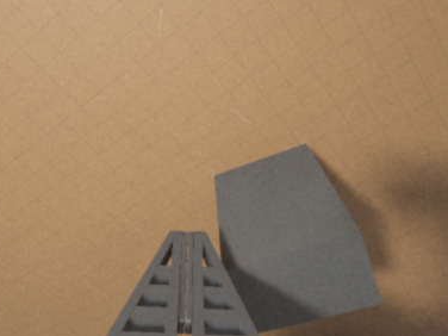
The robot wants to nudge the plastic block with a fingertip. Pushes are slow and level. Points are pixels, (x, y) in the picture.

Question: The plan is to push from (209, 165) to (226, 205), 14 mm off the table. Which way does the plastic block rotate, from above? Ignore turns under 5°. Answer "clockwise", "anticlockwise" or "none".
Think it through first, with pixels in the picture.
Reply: In the picture, it goes mostly down.
The center of mass is at (284, 228). Projected to the push's height, it's at (276, 205).
The push's line passes left of the center of mass.
Pushing down, left of the center of mass, turns it counterclockwise.
Answer: anticlockwise
